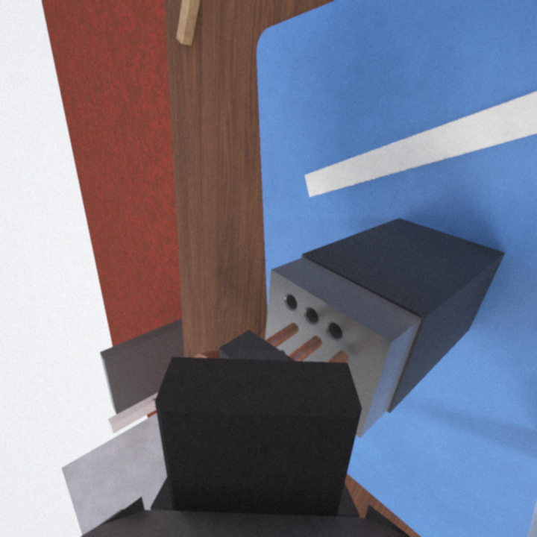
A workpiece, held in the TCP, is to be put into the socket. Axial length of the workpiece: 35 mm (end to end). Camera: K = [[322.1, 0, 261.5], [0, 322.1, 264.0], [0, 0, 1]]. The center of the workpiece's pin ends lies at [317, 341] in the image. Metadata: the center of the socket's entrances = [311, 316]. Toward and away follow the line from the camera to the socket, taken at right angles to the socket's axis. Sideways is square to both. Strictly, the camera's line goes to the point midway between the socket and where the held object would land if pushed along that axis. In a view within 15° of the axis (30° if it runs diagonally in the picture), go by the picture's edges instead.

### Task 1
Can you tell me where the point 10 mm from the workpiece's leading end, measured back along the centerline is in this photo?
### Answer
[301, 353]
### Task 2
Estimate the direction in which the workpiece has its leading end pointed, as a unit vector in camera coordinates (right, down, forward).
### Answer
[0.71, -0.32, 0.63]
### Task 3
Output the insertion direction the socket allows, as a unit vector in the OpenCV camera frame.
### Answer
[0.76, -0.27, 0.59]
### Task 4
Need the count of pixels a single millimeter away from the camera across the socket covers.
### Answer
1.6
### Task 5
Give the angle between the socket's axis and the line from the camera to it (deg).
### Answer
50°
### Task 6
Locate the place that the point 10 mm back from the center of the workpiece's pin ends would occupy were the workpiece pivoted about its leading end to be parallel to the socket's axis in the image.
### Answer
[300, 351]
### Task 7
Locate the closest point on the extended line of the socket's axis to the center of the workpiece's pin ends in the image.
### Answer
[305, 319]
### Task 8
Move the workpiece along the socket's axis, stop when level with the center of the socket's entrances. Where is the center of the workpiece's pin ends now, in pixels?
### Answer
[323, 337]
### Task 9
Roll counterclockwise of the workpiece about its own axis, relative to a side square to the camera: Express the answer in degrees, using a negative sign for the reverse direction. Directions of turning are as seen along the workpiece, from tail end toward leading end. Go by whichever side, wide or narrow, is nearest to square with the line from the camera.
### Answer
33
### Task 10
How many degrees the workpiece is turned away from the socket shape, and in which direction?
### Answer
3° counterclockwise
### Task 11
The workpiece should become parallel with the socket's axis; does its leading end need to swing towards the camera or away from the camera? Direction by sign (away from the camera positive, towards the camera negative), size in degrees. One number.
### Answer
-1
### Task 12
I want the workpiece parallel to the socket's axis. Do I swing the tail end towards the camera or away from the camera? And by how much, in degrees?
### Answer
away, 1°
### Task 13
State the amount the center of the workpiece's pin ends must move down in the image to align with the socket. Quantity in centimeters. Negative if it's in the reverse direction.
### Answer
-0.98
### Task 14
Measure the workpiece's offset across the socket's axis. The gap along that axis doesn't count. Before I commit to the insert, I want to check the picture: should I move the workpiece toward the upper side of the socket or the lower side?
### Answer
Move it toward the upper side in the picture.
